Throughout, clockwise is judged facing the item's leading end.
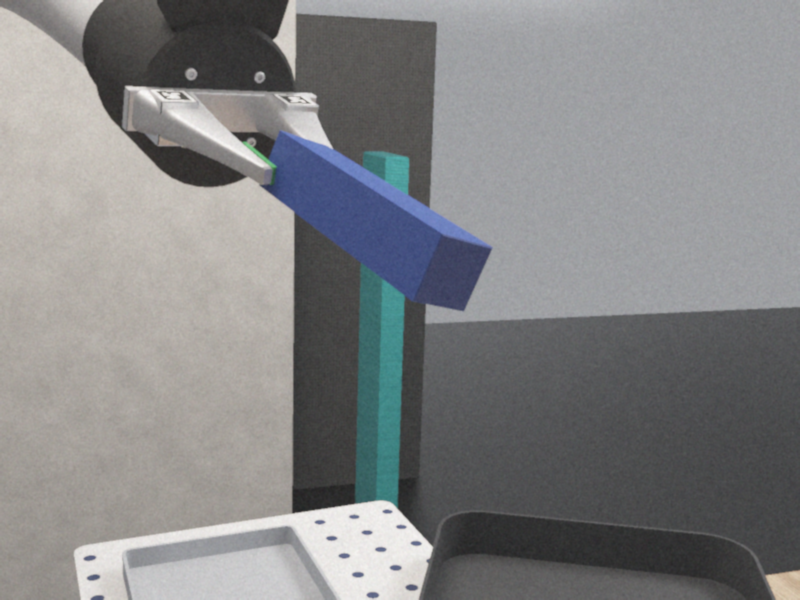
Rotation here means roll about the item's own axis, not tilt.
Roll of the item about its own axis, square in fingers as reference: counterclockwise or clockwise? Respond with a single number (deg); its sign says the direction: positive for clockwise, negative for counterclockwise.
+16
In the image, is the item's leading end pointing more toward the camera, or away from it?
toward
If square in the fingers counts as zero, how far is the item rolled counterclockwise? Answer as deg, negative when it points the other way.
-16
